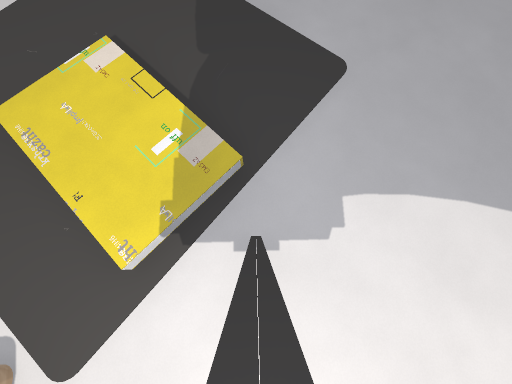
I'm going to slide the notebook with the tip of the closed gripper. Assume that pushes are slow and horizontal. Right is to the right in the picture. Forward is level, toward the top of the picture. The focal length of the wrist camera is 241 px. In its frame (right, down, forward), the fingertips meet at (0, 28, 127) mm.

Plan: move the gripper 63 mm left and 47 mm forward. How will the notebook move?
It slides along with almost no turn.

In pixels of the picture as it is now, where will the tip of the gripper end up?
(147, 164)

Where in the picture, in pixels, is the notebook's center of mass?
(117, 138)

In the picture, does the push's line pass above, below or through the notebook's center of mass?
Through it
